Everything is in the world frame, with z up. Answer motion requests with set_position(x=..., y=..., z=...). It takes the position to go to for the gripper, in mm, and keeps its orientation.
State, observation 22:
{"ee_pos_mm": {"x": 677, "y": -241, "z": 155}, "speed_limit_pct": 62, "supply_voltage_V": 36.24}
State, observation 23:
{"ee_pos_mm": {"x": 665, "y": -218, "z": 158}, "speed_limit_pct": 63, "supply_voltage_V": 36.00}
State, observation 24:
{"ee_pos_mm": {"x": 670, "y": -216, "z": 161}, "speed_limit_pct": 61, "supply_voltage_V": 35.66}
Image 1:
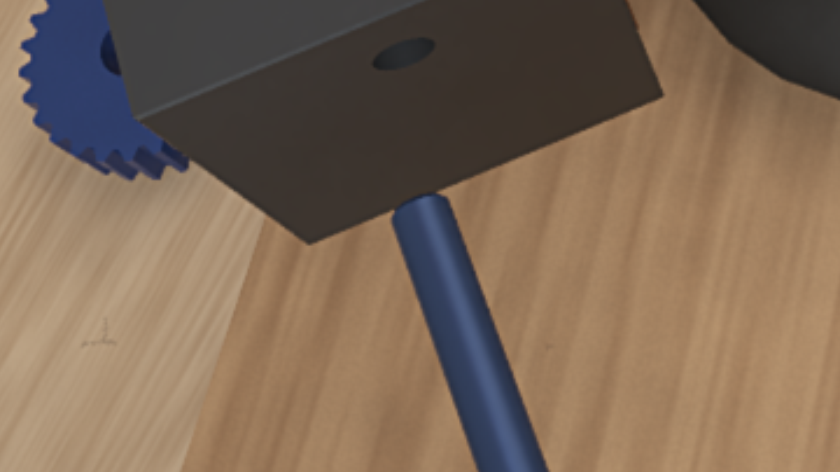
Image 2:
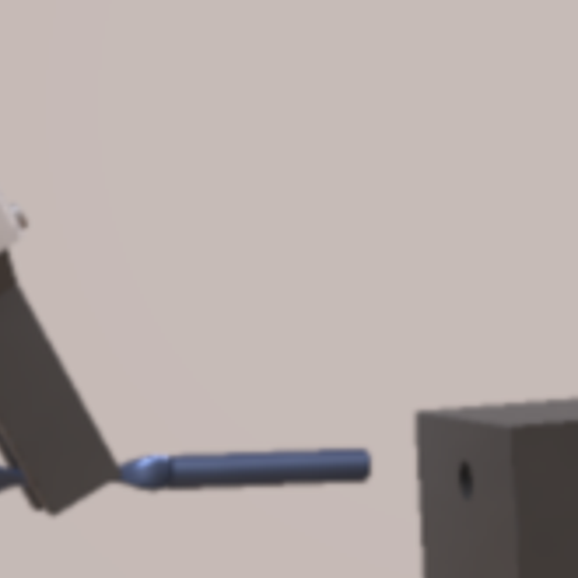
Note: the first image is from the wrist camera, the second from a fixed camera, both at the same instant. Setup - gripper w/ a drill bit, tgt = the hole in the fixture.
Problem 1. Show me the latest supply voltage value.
35.66 V
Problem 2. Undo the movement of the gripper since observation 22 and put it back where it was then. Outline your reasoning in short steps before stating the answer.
Now at {"x": 670, "y": -216, "z": 161}
Move by {"x": 7, "y": -25, "z": -6}
x: 670 + 7 = 677
y: -216 - 25 = -241
z: 161 - 6 = 155
Answer: set_position(x=677, y=-241, z=155)
